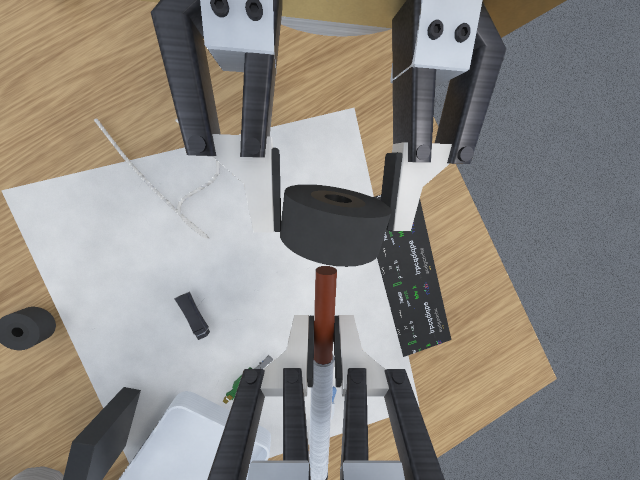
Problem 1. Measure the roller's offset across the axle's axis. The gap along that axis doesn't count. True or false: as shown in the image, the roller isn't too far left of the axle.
True

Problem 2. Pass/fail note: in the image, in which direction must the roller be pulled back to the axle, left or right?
Left

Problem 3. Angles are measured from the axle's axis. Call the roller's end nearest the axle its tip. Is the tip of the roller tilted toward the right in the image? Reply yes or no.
no

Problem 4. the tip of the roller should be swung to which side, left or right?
right

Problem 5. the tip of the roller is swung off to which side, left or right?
left

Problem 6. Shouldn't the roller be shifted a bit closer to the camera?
No

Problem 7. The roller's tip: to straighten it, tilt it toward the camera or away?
Toward, by 6°.
